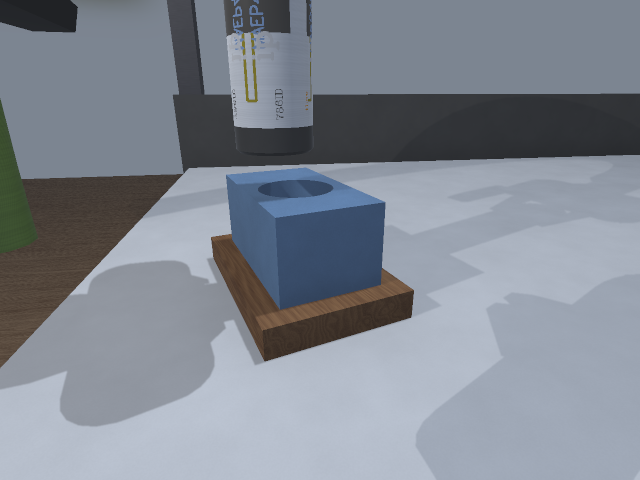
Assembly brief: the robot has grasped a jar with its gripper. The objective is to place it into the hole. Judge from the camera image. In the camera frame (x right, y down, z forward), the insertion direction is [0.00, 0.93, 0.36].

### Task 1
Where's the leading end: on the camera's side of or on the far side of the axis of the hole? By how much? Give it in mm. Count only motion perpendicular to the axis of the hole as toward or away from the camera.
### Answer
Hard to tell from this view: probably between 14.0 mm to the camera's side and 2.0 mm to the camera's side. I'd look again from closer, or from another side.
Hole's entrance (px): (295, 187)
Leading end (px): (275, 150)
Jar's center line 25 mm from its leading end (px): (273, 109)
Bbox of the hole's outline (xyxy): [258, 179, 333, 197]
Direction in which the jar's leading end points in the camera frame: [0.00, 0.93, 0.36]
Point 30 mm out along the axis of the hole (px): (294, 143)
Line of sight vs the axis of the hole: 76°
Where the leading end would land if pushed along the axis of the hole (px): (277, 190)
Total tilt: 0°
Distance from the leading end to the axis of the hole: 13.3 mm
